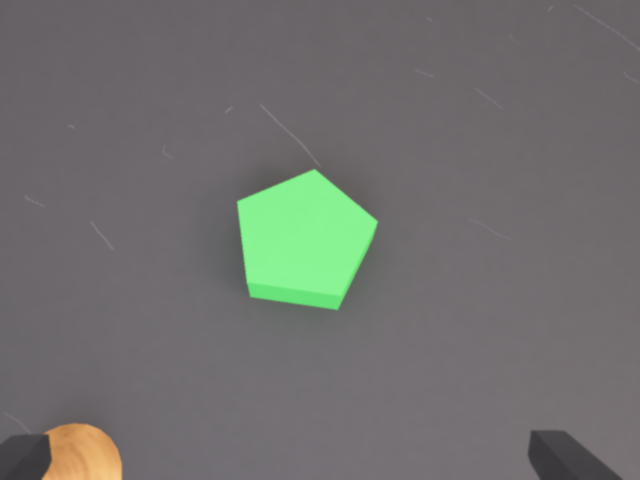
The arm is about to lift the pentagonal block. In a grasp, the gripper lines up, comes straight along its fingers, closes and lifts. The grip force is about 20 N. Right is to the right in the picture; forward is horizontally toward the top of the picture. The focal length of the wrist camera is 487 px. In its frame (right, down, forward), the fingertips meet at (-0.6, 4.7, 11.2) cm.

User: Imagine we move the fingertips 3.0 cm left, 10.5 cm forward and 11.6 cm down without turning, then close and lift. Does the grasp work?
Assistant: No.

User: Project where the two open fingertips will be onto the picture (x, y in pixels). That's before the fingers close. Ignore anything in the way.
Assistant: (139, 246) and (344, 248)

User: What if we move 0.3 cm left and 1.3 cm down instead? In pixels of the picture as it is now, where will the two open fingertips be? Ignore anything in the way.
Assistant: (62, 450) and (495, 446)

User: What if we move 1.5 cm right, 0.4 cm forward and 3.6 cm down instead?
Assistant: (160, 440) and (524, 436)

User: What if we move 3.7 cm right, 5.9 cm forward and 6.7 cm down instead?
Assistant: (252, 300) and (519, 301)

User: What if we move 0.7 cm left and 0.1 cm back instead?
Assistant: (18, 451) and (501, 446)

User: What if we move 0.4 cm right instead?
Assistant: (67, 447) and (544, 442)
